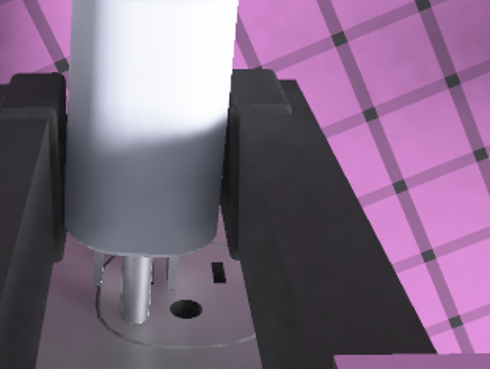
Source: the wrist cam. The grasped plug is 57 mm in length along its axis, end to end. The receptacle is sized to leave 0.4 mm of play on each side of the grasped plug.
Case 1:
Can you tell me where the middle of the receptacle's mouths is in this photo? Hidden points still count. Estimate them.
(184, 289)
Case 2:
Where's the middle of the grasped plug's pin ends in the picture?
(134, 296)
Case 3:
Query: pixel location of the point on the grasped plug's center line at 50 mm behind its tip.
(152, 11)
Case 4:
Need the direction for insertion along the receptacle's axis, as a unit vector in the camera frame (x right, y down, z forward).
[0.02, 0.97, 0.25]
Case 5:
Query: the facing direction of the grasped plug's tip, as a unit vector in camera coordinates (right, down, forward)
[-0.05, 0.96, 0.27]
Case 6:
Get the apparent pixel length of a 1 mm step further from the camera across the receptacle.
3.3
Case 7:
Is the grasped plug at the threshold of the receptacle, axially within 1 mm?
yes
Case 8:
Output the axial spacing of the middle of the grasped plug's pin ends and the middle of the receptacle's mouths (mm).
0.6 mm
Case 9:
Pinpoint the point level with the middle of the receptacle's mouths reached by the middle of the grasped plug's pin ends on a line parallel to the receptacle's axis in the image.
(134, 299)
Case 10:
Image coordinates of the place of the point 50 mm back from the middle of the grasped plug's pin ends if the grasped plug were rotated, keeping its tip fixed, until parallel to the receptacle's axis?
(127, 9)
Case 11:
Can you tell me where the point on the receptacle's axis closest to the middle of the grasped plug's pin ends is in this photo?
(184, 286)
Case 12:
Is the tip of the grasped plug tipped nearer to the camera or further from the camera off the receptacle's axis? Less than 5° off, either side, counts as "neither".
neither
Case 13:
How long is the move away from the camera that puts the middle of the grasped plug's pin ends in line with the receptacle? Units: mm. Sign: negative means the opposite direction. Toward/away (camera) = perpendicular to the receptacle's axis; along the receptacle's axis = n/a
3.0
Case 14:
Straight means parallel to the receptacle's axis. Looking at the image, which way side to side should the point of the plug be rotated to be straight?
Right
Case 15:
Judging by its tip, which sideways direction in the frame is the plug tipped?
Left
